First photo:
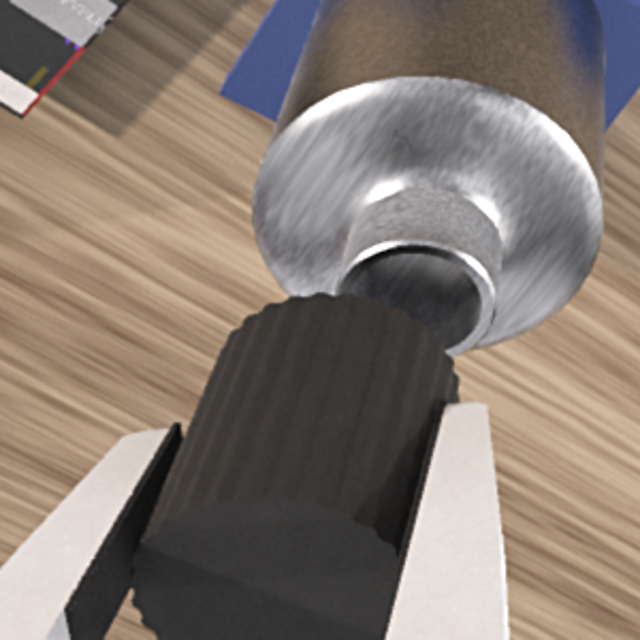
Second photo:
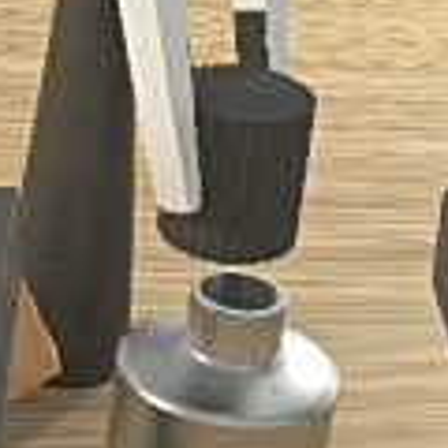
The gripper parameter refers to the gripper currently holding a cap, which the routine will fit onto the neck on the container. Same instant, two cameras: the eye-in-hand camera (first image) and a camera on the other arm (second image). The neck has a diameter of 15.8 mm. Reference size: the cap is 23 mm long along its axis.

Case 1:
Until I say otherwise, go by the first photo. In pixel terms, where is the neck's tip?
x=415, y=305
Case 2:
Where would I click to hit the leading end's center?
x=339, y=385
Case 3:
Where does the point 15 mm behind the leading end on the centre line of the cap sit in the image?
x=300, y=512
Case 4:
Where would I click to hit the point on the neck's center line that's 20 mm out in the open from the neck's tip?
x=388, y=454
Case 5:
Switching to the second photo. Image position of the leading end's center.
x=226, y=231
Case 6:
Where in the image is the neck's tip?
x=239, y=291
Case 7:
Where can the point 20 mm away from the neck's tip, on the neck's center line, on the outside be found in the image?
x=257, y=177
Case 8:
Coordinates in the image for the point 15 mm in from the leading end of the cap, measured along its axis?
x=237, y=143
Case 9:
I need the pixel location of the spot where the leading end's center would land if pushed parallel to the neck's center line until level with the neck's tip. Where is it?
x=216, y=300
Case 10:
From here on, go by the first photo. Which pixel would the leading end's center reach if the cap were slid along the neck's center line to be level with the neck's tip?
x=359, y=299
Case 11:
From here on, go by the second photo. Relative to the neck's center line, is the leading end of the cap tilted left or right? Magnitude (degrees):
1° right
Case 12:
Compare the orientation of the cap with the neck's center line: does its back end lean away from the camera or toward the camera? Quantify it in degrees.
3° toward
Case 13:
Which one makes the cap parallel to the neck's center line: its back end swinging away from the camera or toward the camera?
away
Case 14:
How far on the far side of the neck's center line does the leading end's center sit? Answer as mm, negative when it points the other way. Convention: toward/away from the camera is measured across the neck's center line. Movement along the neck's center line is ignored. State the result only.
-4.1
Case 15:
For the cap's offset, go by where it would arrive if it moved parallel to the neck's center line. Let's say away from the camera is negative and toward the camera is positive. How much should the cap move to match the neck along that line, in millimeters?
-4.1 mm
